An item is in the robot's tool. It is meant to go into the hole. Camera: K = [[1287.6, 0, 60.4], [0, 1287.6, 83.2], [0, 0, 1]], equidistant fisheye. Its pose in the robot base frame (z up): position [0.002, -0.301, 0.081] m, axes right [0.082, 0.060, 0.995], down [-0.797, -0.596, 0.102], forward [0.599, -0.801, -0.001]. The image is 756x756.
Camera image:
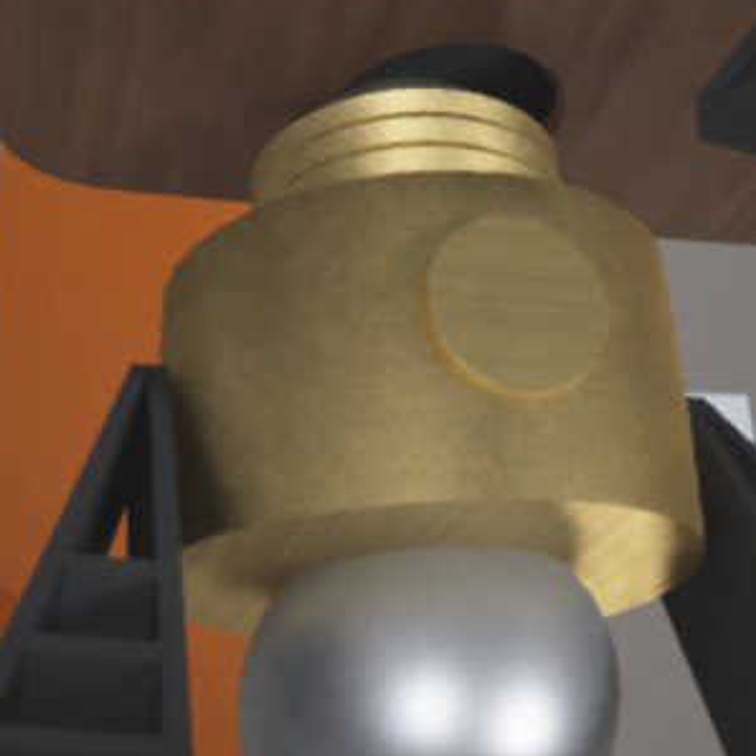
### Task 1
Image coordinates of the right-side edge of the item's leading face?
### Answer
x=492, y=123

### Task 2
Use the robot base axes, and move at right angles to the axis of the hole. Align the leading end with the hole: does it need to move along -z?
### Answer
No

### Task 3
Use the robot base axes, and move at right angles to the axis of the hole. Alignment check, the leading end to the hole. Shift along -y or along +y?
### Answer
+y

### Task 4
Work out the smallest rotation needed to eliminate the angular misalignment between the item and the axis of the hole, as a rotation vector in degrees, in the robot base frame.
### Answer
[0, 0, 0]

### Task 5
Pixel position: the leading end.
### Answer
x=401, y=133

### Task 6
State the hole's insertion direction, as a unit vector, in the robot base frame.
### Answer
[1.00, 0.00, 0.00]

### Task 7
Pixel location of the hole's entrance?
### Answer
x=450, y=117

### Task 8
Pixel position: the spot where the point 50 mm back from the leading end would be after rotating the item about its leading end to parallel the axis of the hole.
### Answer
x=427, y=600

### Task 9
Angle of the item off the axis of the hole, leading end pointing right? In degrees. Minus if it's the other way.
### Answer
0

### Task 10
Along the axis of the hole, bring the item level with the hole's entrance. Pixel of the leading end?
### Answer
x=400, y=118

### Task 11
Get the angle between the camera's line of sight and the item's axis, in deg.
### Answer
55°

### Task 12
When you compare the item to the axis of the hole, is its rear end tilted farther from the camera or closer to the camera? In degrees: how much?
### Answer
0°

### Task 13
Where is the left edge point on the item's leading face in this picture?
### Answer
x=311, y=142

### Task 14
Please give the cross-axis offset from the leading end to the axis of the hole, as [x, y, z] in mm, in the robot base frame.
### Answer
[0.0, 1.0, 5.4]

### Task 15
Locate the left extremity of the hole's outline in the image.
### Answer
x=343, y=128
